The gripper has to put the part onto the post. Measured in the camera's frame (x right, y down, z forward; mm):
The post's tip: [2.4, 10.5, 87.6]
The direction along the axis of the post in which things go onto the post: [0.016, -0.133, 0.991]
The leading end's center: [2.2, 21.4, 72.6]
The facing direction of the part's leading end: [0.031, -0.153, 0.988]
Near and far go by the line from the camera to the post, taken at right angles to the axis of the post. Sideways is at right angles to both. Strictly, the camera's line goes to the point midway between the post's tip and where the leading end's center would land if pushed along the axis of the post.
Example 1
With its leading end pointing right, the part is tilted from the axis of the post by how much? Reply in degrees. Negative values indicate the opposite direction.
1
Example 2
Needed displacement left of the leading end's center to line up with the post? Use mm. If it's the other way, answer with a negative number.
-0.4
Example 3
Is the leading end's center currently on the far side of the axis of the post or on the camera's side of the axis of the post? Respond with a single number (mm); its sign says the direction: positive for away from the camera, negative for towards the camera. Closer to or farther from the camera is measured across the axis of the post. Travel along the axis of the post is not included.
8.7
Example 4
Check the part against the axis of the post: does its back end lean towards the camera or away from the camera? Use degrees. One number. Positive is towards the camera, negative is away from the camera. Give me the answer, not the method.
-1
